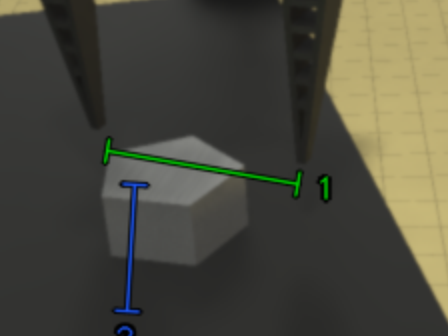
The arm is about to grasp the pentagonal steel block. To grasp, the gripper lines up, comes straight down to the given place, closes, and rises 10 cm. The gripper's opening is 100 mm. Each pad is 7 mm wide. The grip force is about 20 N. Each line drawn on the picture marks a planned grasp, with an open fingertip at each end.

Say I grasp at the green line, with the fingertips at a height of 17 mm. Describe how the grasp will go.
It slips out as the fingers close.
